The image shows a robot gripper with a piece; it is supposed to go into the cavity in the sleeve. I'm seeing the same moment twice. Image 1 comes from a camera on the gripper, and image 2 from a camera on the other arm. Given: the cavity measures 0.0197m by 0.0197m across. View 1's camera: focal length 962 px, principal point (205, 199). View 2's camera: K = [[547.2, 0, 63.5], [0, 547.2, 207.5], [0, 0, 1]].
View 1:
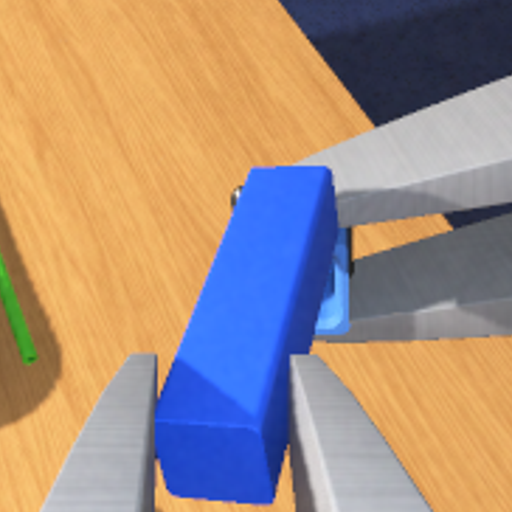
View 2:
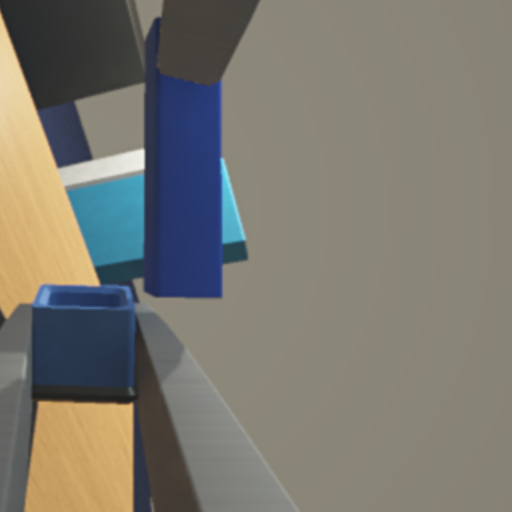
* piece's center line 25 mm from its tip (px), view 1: (271, 274)
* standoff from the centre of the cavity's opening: 1.4 mm
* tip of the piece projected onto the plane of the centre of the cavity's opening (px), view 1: (294, 197)
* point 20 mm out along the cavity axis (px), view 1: (288, 351)

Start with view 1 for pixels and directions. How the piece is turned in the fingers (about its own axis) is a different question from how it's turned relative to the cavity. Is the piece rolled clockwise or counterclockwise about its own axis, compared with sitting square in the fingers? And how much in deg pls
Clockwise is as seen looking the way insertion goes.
counterclockwise, 11 degrees
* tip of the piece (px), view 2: (180, 295)
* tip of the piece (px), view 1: (294, 201)

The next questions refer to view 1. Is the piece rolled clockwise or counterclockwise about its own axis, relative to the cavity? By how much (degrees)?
counterclockwise, 4 degrees

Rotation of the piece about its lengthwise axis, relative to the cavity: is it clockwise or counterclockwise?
counterclockwise
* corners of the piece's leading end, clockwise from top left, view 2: (142, 291), (204, 292), (224, 298), (153, 297)

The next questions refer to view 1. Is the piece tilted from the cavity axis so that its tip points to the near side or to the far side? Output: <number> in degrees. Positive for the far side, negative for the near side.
-1

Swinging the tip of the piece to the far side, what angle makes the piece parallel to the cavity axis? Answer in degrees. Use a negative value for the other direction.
1

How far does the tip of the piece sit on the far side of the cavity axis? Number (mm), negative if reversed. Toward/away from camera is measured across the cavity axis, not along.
-25.5

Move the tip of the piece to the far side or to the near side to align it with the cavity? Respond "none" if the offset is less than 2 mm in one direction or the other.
far side
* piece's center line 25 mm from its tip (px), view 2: (180, 199)
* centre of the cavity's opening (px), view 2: (84, 295)
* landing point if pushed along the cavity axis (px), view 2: (180, 300)
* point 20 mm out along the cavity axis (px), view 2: (85, 221)
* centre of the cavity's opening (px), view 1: (290, 291)
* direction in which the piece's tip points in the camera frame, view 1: [0.25, -0.56, 0.79]

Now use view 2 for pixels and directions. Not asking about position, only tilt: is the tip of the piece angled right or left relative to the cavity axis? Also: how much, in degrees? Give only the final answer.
right, 1 degree
